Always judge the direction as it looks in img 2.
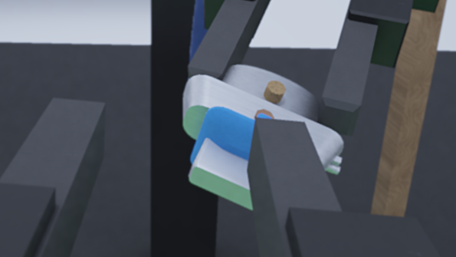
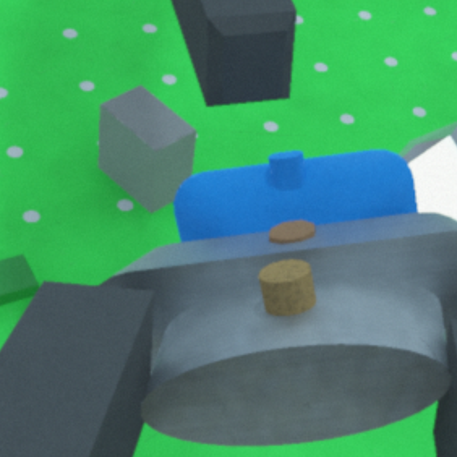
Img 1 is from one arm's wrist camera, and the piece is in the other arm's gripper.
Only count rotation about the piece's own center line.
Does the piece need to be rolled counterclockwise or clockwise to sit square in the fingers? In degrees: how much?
Clockwise, 14.2°
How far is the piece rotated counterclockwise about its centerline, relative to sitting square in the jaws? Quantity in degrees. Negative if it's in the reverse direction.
14.2
